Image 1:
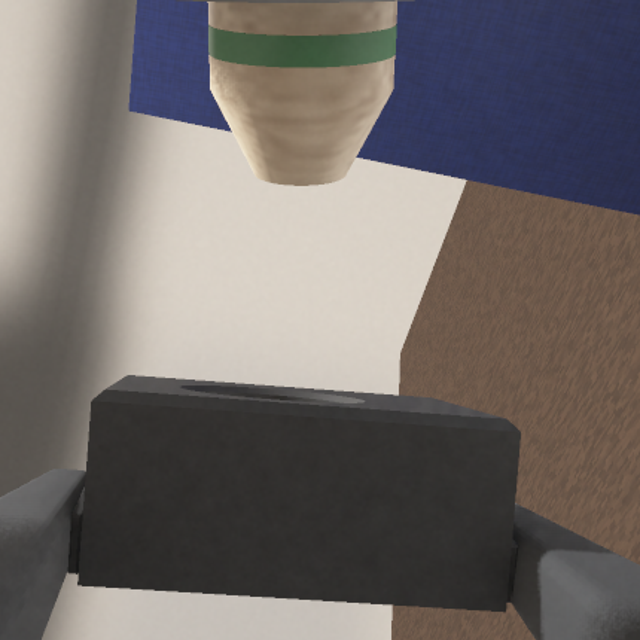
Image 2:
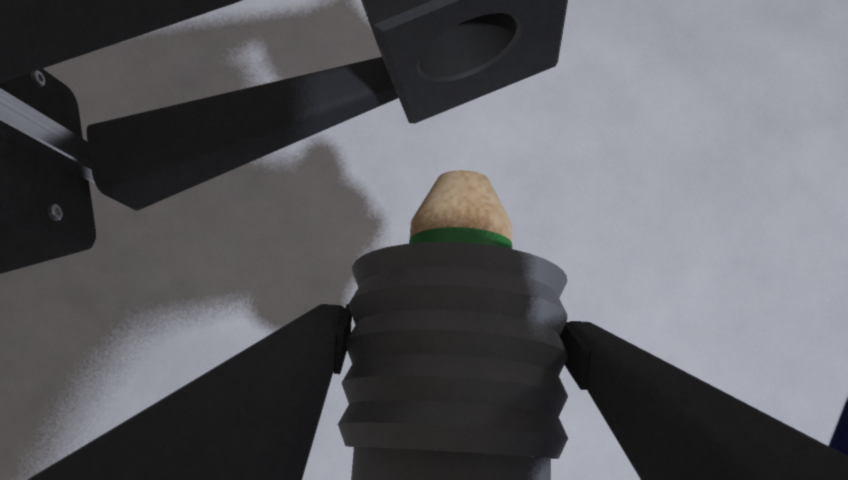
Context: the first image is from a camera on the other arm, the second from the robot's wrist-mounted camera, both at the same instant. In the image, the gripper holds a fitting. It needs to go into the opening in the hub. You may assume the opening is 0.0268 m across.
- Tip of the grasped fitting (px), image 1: (300, 173)
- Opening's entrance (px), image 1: (272, 393)
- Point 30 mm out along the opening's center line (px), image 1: (287, 198)
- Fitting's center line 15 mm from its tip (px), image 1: (301, 62)
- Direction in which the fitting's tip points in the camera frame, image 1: [0.00, 0.91, 0.42]
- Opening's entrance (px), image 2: (469, 49)
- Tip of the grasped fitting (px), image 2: (463, 180)
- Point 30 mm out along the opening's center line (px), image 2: (514, 152)
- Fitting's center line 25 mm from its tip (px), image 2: (459, 279)
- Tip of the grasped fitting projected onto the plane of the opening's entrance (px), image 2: (417, 71)
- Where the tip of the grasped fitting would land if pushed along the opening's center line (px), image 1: (282, 400)
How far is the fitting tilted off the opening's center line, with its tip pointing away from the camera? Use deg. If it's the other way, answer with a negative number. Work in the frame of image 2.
9
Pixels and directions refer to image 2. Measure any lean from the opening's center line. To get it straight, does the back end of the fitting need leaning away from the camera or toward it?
Away from the camera
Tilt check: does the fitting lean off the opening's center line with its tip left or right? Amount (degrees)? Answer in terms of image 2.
Right, 23°
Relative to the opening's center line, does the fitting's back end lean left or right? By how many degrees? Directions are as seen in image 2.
Left, 23°
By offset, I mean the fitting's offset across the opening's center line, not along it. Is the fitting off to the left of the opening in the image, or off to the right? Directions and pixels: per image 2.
It's off to the left.
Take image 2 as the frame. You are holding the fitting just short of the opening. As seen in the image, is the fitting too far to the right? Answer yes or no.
No
